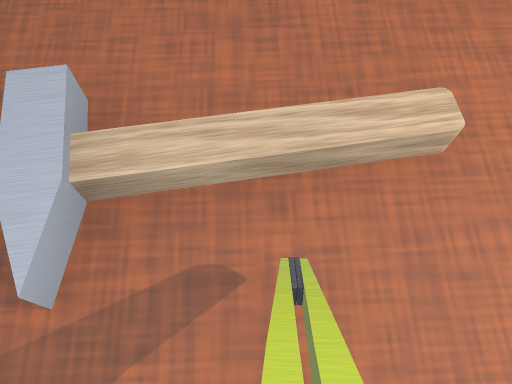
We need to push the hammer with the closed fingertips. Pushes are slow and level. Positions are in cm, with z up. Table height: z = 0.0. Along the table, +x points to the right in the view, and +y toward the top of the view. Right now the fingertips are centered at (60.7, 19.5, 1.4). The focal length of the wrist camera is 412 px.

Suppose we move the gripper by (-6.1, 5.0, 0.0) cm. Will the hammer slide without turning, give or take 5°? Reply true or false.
false

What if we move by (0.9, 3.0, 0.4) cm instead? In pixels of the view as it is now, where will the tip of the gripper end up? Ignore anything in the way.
(313, 185)

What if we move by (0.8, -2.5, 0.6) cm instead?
(321, 338)

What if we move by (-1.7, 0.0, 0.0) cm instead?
(246, 266)
